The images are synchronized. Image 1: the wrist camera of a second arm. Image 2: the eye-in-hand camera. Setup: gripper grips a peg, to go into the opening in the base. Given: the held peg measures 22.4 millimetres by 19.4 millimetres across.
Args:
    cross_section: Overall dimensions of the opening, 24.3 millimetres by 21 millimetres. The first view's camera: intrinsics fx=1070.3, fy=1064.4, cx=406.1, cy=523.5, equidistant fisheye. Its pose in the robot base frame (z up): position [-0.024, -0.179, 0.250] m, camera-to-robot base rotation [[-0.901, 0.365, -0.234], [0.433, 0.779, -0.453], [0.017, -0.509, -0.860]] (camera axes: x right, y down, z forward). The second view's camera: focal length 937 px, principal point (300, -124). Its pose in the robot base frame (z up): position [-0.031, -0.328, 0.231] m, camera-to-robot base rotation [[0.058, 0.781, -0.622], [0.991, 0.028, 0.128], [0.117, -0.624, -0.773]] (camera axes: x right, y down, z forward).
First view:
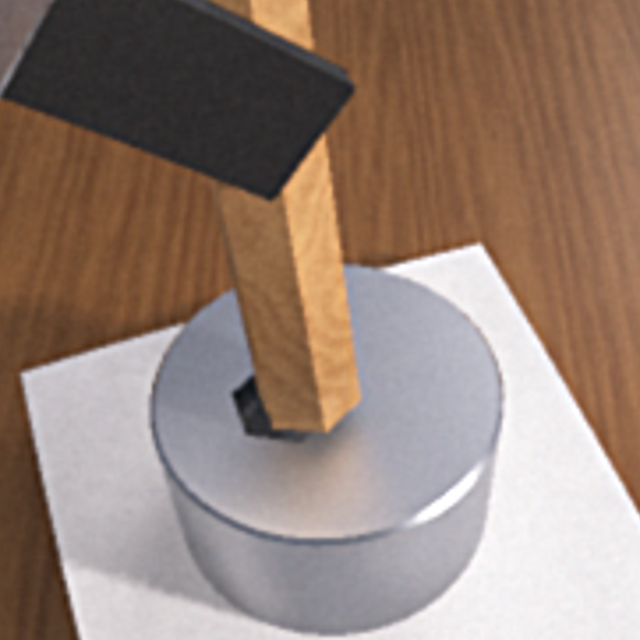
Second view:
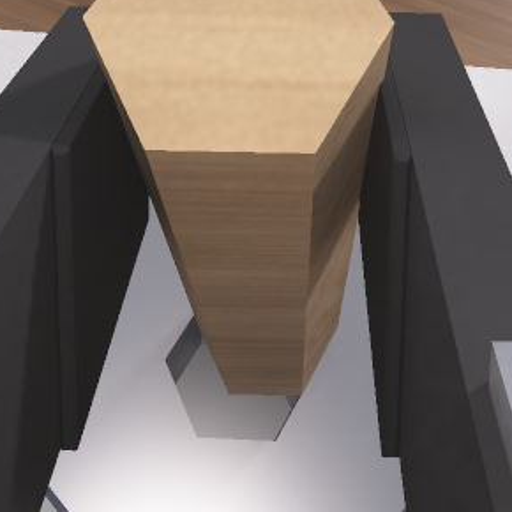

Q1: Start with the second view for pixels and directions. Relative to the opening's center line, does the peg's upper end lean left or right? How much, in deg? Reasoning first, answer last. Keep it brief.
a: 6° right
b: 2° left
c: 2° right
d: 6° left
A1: Tip at (267, 326)
50 mm back along its center line: (259, 236)
If it were straight, that would be at (305, 220)
The difference has a component of 46.0 px left
At about 8.41 px/mm, that's 46.0 / 8.41 = 5.5 mm
Its upper end leans asin(5.5 / 50) = 6° that way, so its tip points right
Final answer: d

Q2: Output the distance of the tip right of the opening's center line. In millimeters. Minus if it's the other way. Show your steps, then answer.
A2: Tip at (267, 326), opening at (240, 363)
Gap along the axis ≈ 4.0 mm
Pushed straight in, it lands at (265, 332)
Its miss has a component of 23.6 px right
Scale that way ≈ 6.16 px/mm
Offset = 23.6 / 6.16 = 3.8 mm
Final answer: +3.8

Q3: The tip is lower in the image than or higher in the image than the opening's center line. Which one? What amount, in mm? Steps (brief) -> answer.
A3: Tip at (267, 326), opening at (240, 363)
Gap along the axis ≈ 4.0 mm
Pushed straight in, it lands at (265, 332)
Its miss has a component of 31.4 px up in the image
Scale that way ≈ 6.76 px/mm
Offset = 31.4 / 6.76 = 4.6 mm
Final answer: higher, 4.6 mm

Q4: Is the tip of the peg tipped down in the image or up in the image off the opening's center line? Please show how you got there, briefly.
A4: Tip at (267, 326)
50 mm back along its center line: (259, 236)
If it were straight, that would be at (305, 220)
The difference has a component of 16.4 px down in the image
At about 8.57 px/mm, that's 16.4 / 8.57 = 1.9 mm
Its upper end leans asin(1.9 / 50) = 2° that way, so its tip points up in the image
Final answer: up
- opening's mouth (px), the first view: (284, 400)
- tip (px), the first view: (309, 396)
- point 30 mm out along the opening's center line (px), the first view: (273, 308)
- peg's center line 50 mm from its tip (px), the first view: (274, 211)
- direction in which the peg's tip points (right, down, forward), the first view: [0.06, 0.58, 0.81]
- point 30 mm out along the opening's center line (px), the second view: (256, 314)
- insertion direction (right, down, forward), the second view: [-0.12, 0.62, 0.77]
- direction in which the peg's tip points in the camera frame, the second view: [-0.01, 0.60, 0.80]
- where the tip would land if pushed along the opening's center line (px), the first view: (310, 407)
